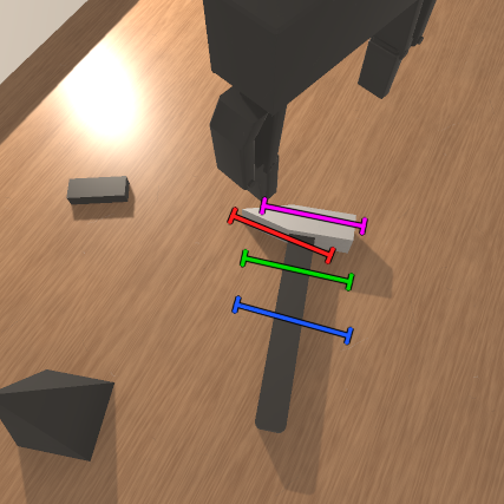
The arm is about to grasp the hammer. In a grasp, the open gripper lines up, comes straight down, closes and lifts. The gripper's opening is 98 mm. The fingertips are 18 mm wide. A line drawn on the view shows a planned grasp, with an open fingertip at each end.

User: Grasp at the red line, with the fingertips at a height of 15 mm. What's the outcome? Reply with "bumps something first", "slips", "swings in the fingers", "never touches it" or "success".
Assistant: success
